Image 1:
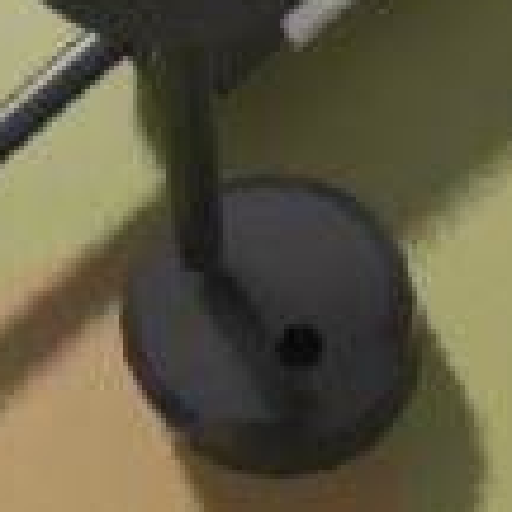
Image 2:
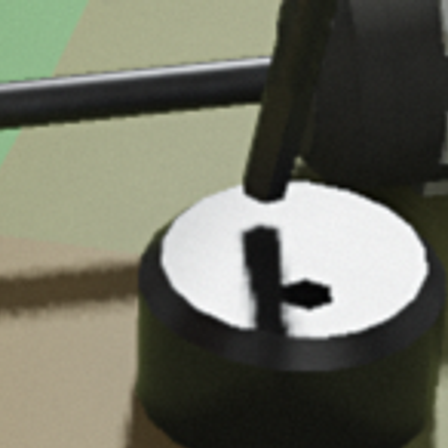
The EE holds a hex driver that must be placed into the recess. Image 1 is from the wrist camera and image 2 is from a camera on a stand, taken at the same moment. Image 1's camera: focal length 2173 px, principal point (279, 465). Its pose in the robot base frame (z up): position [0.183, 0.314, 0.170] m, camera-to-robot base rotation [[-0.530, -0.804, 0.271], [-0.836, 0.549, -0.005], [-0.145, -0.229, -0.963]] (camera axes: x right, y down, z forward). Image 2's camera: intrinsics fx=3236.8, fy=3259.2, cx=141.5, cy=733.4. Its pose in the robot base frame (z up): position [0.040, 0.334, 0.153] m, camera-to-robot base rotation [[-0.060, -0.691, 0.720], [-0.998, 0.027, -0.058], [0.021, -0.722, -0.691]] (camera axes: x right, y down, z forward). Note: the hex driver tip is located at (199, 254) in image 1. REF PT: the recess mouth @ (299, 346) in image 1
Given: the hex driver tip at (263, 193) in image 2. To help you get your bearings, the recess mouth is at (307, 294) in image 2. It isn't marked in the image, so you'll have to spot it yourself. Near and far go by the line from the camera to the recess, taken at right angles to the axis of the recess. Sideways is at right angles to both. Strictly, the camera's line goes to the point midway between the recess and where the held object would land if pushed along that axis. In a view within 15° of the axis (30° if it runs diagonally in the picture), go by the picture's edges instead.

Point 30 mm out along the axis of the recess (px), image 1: (235, 214)
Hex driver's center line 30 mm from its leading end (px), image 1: (183, 66)
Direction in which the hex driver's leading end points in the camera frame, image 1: [0.00, 0.31, 0.95]
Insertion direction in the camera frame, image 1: [0.14, 0.23, 0.96]
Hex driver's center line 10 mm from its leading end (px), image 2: (291, 80)
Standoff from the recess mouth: 2 mm
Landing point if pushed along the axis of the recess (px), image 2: (261, 216)
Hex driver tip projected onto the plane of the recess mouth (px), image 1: (204, 263)
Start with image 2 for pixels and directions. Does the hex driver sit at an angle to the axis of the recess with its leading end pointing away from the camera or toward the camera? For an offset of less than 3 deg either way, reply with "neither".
neither
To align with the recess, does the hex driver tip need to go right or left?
Right
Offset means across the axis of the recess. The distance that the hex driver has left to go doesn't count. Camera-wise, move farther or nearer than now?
Nearer
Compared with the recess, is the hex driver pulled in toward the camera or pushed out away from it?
Pushed out
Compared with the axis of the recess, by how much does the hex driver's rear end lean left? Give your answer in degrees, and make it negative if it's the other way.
-10
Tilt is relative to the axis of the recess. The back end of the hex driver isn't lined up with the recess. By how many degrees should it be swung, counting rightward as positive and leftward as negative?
-10°
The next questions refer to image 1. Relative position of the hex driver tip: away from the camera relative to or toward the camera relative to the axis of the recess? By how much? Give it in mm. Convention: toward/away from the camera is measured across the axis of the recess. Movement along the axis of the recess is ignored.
Away, 10 mm
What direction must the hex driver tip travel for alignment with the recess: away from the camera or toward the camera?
Toward
